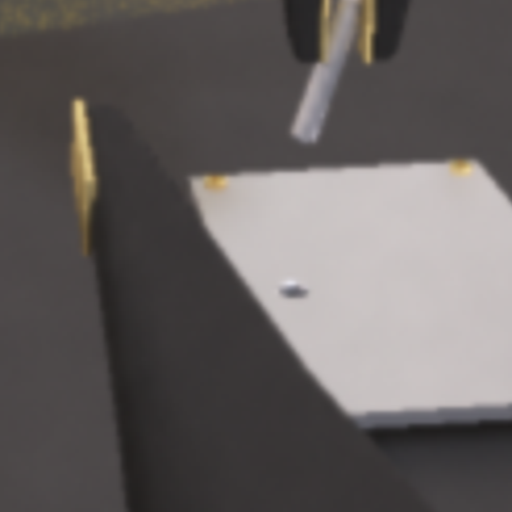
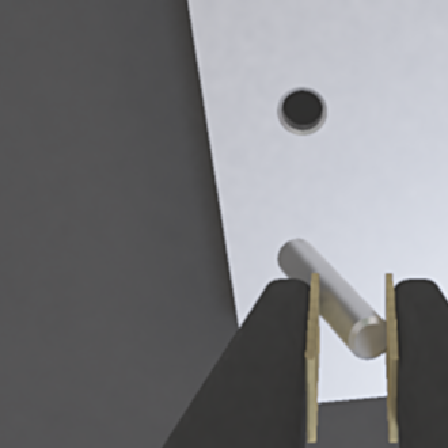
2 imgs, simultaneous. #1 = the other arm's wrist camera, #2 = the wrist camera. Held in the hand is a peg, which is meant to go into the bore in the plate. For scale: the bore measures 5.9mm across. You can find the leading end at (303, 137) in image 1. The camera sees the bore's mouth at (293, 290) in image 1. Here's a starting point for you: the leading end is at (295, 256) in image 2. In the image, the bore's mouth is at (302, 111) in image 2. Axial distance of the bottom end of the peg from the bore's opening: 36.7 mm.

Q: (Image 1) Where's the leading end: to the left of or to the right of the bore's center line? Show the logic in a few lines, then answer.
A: Leading end at (303, 137), bore at (293, 290)
Gap along the axis ≈ 36.7 mm
Pushed straight in, it lands at (297, 306)
Its miss has a component of 4.5 px right
Scale that way ≈ 4.97 px/mm
Offset = 4.5 / 4.97 = 0.9 mm
So: right

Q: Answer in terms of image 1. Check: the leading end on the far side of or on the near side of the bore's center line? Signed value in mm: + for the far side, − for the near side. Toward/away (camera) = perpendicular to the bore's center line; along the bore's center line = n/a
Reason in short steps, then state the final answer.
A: Image 1: leading end at (303, 137), bore at (293, 290)
Image 2: leading end at (295, 256), bore at (302, 111)
Let g be the gap along the axis, d the offset away from image 1's camera, and s the offset to the right in image 1
s ≈ 0.9 mm
In image 1 it looks 29.1 mm out along the axis: 0.88 g + 0.48 d = 29.1
In image 2 it looks 17.0 mm out along the axis: 0.29 g - 0.96 d = 17.0
Solving: g = 36.7 mm, d = -6.6 mm
So: -6.6

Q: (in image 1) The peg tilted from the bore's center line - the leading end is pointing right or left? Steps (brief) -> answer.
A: Leading end at (303, 137)
20 mm back along its center line: (338, 39)
If it were straight, that would be at (306, 37)
The difference has a component of 32.9 px right
At about 5.48 px/mm, that's 32.9 / 5.48 = 6.0 mm
Its rear end leans asin(6.0 / 20) = 17° that way, so its leading end points left
So: left

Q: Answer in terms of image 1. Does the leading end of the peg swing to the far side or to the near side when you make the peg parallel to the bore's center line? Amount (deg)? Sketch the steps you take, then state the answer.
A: If it were straight, the peg would be seen about 68° from end-on
It's seen about 74° from end-on
Its rear end leans 74 - 68 = 6° to the far side, so its leading end points to the near side
So: far side, 6 degrees
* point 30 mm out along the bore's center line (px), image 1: (297, 156)
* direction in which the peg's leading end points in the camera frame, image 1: [-0.26, 0.89, 0.37]
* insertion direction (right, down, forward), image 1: [0.06, 0.91, 0.41]
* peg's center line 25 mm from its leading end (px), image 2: (361, 328)
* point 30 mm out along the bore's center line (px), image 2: (294, 183)
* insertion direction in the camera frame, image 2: [-0.01, -0.45, 0.90]
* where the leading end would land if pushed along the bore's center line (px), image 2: (304, 157)

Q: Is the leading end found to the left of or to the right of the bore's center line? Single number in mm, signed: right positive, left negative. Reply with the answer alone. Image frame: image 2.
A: 0.9
